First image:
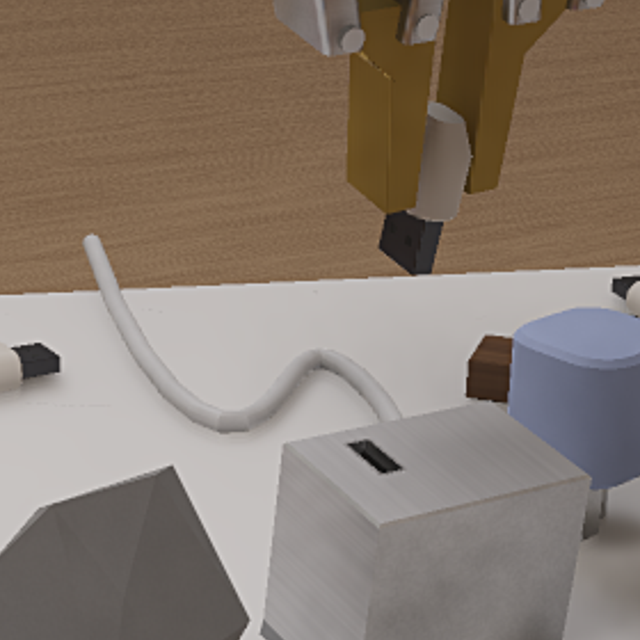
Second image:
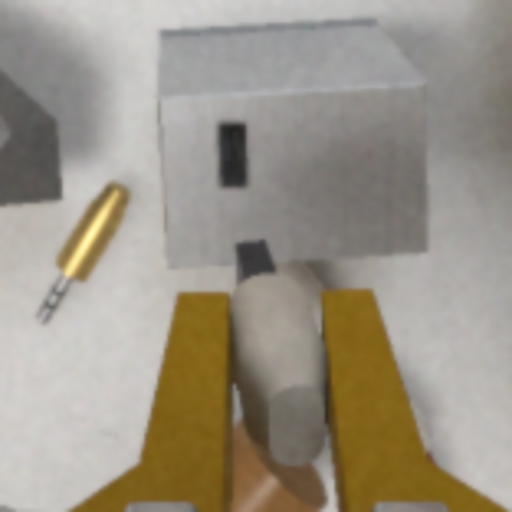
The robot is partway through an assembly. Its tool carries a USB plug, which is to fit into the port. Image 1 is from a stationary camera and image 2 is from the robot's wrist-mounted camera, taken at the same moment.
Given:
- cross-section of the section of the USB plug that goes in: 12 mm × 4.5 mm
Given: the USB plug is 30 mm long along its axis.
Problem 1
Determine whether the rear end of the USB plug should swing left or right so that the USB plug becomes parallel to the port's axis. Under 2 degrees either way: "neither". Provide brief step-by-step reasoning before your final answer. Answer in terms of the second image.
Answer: Tip at [251, 278]
30 mm back along its center line: [296, 425]
If it were straight, that would be at [273, 415]
The difference has a component of 21.0 px right
At about 8.78 px/mm, that's 21.0 / 8.78 = 2.4 mm
Its rear end leans asin(2.4 / 30) = 5° that way, so its tip points left
Answer: left
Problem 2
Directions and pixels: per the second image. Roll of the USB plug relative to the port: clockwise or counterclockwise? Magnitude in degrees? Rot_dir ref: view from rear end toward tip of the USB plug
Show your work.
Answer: Across its tip, its midline runs from [236, 279] to [267, 276]
Matched to the port, that would run from [236, 279] to [267, 276]
So it's rolled about 0°
Answer: 0 degrees
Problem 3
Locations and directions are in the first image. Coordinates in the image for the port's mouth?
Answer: [374, 456]
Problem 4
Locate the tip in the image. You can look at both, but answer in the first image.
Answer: [404, 261]
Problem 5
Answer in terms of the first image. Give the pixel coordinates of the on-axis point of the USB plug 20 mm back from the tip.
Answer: [427, 163]
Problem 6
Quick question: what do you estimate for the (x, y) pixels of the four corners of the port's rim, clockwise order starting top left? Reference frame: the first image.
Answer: [346, 444], [368, 439], [403, 469], [381, 474]
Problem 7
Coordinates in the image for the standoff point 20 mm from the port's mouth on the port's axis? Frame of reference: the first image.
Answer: [386, 365]
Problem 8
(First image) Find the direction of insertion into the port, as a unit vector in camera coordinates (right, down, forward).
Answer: [-0.13, 0.89, 0.43]
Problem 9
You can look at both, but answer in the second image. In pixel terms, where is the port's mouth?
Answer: [233, 155]
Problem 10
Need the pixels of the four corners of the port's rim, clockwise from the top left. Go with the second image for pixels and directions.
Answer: [217, 123], [245, 122], [248, 185], [221, 187]
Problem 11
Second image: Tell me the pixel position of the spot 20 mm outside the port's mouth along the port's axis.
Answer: [240, 202]
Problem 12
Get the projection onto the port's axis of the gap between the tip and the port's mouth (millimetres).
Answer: 42.4
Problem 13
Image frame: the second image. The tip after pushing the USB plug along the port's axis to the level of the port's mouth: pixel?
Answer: [233, 160]
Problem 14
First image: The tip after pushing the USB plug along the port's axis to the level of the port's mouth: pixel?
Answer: [377, 459]
